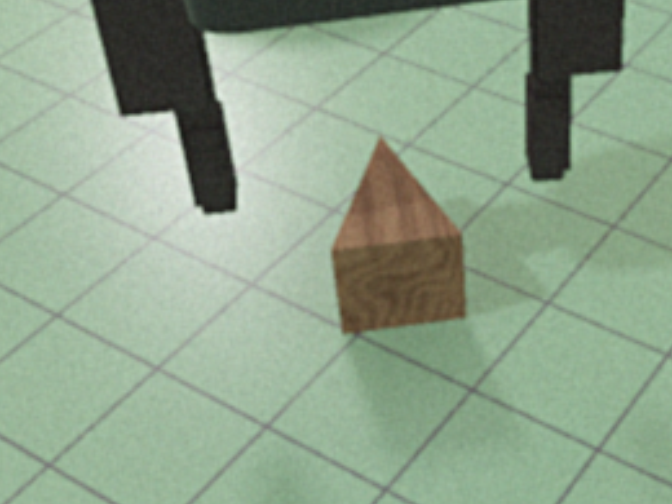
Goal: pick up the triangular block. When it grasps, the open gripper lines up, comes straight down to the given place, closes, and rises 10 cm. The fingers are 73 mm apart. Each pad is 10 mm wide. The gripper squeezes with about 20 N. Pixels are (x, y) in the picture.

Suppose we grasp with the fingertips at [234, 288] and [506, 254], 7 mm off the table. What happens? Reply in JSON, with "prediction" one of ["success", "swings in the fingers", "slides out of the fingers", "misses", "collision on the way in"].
{"prediction": "success"}
